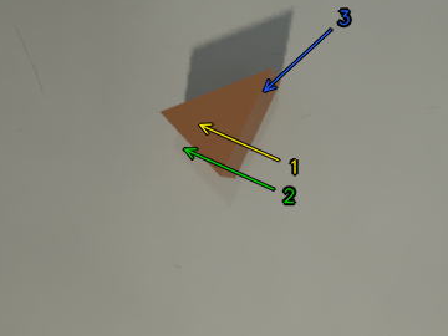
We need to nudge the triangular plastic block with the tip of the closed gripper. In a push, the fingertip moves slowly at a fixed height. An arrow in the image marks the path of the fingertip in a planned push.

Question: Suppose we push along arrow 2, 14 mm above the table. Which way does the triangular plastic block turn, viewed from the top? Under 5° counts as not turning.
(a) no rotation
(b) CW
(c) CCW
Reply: b
